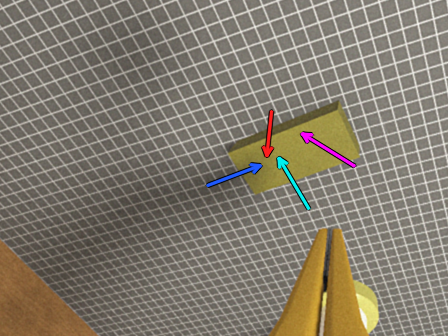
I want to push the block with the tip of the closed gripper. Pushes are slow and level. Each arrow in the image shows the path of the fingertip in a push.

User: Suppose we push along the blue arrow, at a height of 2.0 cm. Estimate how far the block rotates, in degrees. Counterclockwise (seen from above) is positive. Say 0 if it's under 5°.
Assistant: 0
